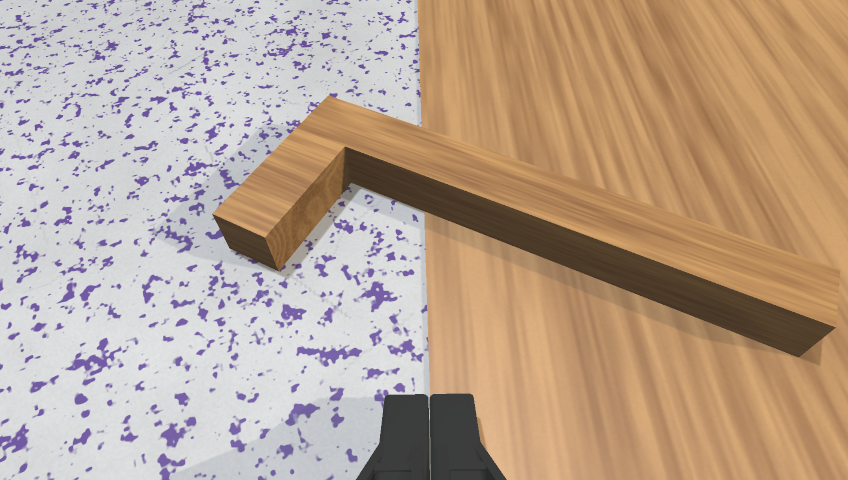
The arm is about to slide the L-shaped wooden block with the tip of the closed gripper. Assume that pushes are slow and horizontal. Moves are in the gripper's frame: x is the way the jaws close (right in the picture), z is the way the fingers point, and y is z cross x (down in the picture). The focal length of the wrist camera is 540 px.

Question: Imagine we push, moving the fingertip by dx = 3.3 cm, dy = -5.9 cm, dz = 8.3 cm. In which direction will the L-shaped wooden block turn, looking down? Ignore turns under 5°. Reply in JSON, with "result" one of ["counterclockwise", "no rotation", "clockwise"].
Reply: {"result": "counterclockwise"}
